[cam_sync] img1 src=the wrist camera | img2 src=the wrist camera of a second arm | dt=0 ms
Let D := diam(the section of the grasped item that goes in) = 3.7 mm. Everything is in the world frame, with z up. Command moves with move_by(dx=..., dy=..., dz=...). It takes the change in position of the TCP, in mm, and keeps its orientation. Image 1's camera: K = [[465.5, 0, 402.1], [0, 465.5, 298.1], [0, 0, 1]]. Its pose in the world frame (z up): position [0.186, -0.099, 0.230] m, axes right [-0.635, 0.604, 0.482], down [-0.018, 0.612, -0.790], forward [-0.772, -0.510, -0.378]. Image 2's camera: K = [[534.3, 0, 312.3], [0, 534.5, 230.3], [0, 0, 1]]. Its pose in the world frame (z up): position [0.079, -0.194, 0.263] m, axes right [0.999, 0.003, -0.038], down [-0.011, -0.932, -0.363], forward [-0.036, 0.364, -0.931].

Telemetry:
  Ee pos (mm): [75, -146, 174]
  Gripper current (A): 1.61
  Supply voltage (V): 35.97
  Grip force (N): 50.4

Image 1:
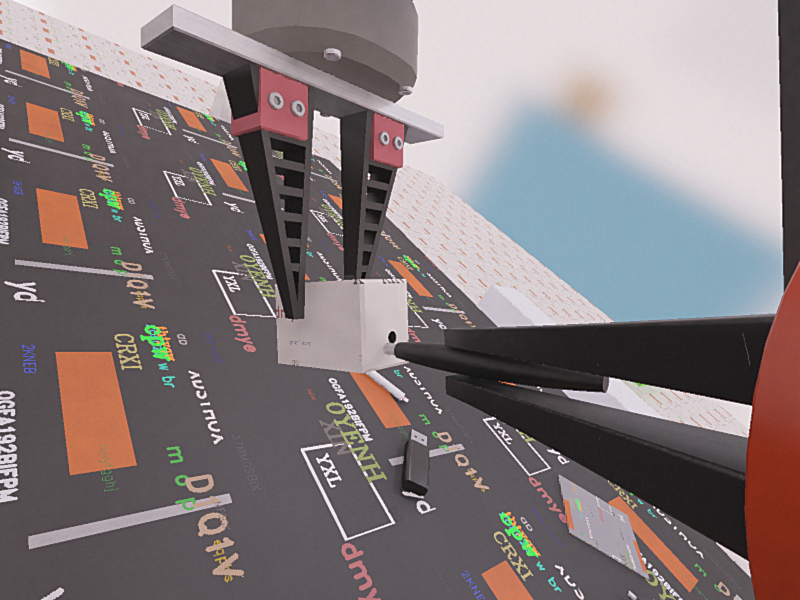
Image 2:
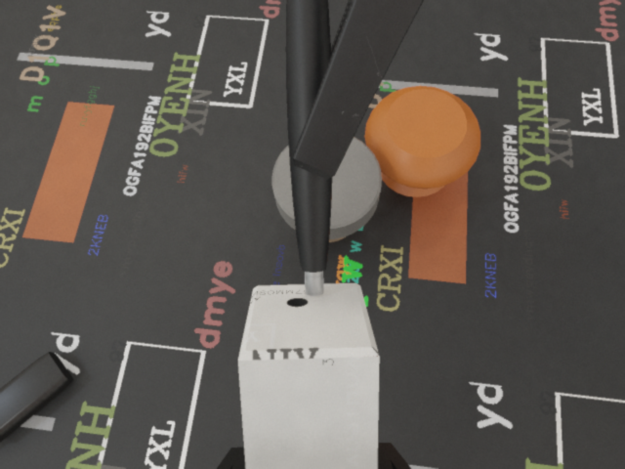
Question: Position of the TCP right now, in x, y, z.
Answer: [75, -146, 174]
